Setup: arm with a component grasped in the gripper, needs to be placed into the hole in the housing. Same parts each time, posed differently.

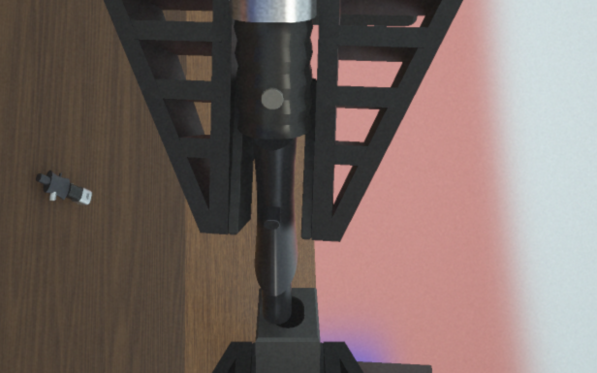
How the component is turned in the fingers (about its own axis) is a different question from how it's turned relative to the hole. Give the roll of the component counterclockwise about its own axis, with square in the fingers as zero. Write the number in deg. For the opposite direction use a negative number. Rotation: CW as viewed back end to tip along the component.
5
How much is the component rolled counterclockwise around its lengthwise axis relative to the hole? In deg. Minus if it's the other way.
-2
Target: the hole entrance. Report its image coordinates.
(287, 311)
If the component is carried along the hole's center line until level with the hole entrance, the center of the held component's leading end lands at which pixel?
(277, 316)
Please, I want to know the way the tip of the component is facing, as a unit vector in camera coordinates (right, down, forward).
[0.00, 0.94, 0.35]

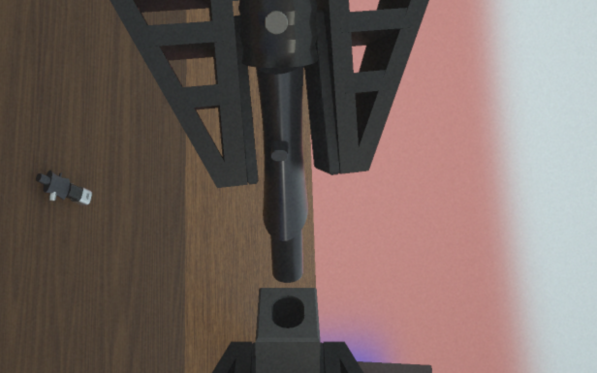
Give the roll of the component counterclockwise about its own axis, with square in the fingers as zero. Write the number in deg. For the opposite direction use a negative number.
-12
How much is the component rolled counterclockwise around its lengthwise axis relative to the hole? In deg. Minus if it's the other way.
-2
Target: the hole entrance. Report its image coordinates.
(287, 311)
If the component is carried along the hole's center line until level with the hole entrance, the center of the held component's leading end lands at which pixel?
(288, 324)
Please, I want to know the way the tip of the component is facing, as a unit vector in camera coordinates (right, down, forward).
[0.03, 0.96, 0.28]

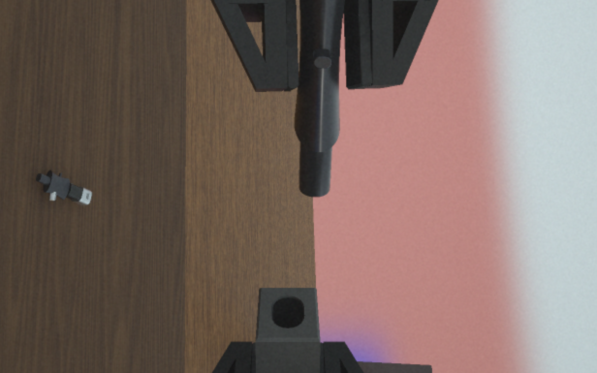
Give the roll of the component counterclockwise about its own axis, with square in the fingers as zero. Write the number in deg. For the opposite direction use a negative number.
-6
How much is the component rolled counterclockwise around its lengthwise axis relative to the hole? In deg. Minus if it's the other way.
-2
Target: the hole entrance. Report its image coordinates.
(287, 311)
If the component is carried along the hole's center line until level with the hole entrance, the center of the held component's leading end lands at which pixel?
(311, 305)
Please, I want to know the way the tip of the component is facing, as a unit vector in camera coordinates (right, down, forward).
[-0.02, 0.93, 0.38]
